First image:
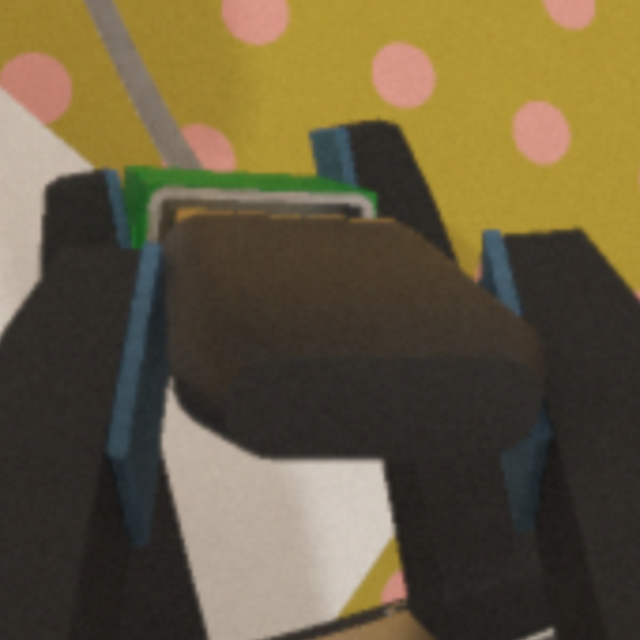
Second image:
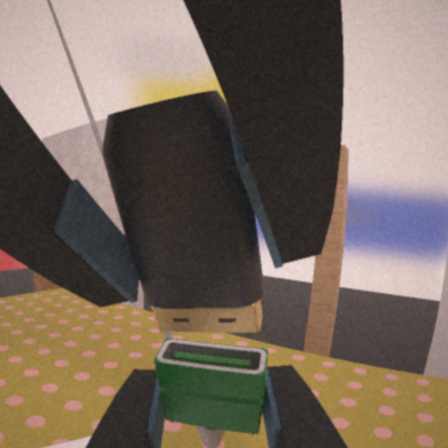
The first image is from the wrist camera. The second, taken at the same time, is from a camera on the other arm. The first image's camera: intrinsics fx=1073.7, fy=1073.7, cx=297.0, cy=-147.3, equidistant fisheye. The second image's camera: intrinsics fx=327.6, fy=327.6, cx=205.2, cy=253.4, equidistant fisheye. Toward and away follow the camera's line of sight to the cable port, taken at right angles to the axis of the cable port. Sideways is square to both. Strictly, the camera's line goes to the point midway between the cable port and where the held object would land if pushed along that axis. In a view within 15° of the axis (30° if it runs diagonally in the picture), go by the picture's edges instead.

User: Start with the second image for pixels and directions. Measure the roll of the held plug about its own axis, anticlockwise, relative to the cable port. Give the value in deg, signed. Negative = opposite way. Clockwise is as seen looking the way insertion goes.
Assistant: 0
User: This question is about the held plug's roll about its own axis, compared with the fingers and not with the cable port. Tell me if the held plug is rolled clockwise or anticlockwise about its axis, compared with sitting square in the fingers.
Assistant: Clockwise
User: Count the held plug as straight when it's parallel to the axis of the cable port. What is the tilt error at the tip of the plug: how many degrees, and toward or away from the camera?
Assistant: 3° away from the camera
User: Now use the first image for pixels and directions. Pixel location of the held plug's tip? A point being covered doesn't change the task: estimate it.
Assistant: [285, 243]
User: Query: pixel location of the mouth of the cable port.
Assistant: [263, 230]
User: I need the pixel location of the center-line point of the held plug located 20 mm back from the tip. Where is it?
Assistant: [318, 298]
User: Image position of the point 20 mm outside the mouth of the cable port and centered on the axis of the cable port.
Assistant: [316, 260]
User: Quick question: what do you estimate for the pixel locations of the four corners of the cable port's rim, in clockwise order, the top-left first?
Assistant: [160, 196], [364, 204], [360, 261], [156, 255]
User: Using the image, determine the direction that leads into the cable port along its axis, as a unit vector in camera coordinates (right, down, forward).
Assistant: [-0.27, 0.20, 0.94]
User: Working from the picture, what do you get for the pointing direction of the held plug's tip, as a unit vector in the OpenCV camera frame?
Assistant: [-0.14, 0.13, 0.98]
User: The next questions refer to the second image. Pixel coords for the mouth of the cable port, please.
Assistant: [211, 356]
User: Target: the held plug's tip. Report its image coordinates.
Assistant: [209, 323]
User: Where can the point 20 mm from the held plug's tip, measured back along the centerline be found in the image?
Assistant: [190, 239]
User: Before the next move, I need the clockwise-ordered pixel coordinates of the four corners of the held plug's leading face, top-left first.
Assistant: [166, 315], [262, 314], [260, 333], [158, 332]
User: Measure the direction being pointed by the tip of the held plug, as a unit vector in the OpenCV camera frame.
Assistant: [0.19, 0.88, 0.43]
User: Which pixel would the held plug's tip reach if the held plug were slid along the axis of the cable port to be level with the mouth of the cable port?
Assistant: [211, 356]
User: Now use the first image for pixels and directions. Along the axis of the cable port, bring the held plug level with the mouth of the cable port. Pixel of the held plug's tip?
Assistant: [263, 231]
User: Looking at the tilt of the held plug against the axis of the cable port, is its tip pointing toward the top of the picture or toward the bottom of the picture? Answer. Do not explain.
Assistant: Up
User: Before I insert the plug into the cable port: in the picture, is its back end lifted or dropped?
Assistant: Dropped
